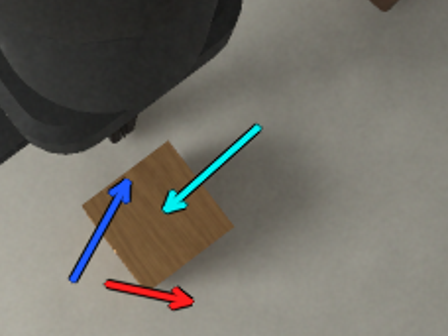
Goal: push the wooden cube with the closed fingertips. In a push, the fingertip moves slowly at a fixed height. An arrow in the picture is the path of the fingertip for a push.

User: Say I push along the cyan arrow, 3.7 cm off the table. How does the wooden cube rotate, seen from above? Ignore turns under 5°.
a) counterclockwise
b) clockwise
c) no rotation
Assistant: c
